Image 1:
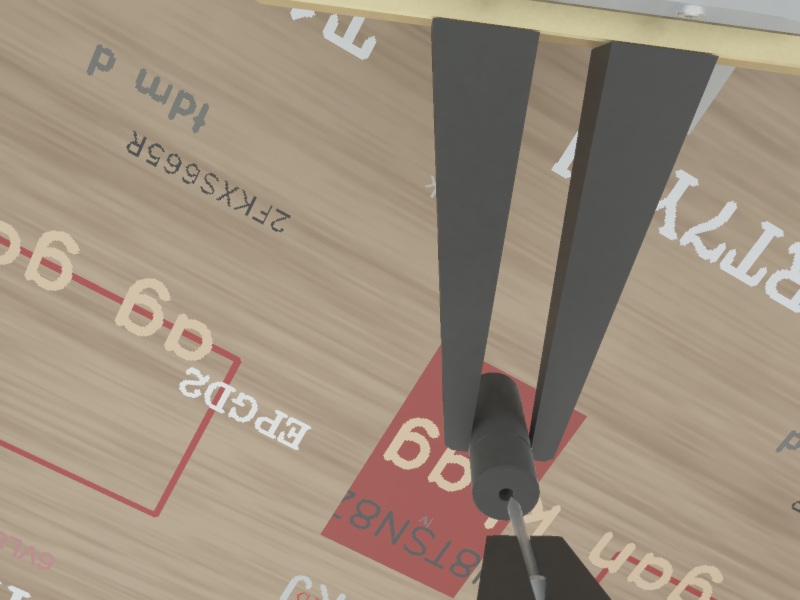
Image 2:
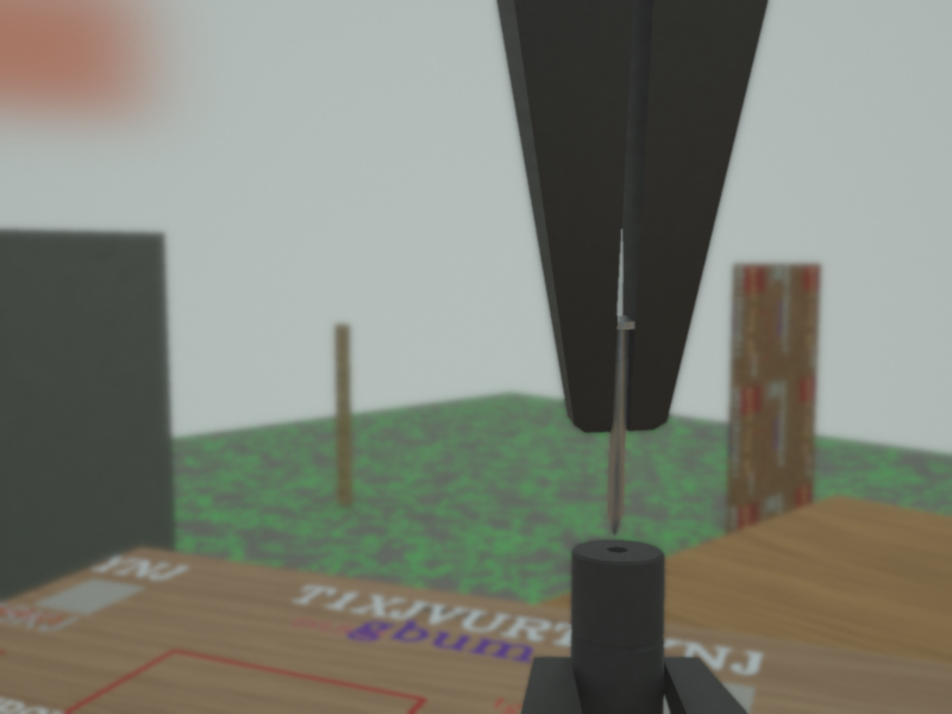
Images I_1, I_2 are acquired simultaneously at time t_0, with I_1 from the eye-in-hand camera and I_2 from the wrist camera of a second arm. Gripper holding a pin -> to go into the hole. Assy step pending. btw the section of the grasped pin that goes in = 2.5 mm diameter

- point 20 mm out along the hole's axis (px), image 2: (618,413)

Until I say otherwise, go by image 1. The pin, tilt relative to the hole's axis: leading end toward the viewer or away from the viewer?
away

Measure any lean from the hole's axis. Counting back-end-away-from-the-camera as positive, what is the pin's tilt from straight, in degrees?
-9 degrees
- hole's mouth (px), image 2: (617,549)
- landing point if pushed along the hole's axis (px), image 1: (510,490)
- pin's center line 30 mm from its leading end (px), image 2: (620,332)
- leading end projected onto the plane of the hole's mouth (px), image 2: (614,551)
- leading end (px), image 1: (511,497)

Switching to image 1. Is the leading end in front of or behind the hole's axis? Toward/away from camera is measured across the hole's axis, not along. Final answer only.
in front

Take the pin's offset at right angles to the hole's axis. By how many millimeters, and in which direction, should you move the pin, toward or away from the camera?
0.9 mm away from the camera
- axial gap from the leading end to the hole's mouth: 2.3 mm
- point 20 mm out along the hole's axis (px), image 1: (515,564)
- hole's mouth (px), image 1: (506,494)
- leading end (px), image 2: (614,536)
